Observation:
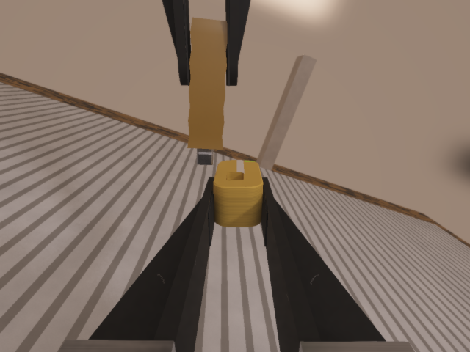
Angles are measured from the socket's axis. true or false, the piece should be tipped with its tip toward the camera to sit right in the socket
false

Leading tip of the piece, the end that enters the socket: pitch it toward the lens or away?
Away

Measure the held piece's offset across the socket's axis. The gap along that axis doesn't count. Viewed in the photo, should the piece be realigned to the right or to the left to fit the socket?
Right

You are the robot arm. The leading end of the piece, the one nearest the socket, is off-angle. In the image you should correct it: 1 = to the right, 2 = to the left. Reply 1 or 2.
1

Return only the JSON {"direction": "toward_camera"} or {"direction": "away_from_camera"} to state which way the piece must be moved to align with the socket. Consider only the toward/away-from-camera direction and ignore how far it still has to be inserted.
{"direction": "away_from_camera"}

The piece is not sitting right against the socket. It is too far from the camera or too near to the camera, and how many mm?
Too near to the camera, by 5.5 mm.

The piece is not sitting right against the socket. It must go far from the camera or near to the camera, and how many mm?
Far from the camera, by 5.5 mm.
